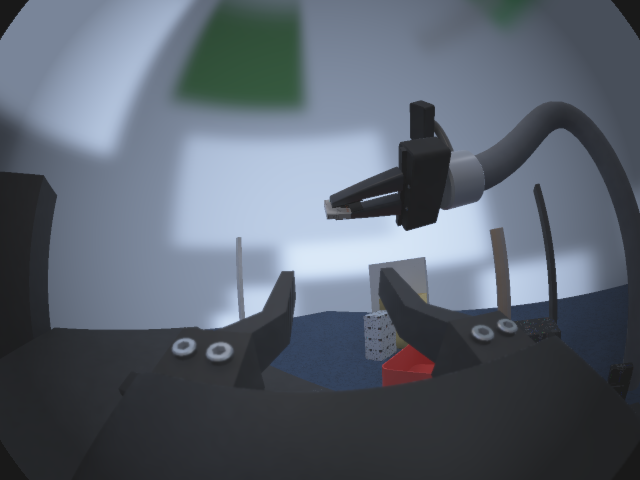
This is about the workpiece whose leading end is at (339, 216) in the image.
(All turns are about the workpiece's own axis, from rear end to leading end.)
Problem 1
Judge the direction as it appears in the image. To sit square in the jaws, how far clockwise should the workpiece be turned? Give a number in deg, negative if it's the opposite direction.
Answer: -13.9
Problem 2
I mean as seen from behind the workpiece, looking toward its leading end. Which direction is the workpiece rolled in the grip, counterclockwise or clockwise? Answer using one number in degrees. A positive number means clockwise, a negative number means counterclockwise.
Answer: -13.9
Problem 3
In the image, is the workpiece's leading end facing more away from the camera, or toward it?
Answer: toward
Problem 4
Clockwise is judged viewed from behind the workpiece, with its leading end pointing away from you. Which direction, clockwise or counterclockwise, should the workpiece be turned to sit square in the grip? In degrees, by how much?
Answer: clockwise, 13.9 degrees
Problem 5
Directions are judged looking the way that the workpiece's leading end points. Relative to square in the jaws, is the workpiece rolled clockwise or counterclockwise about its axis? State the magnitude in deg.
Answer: counterclockwise, 13.9 degrees
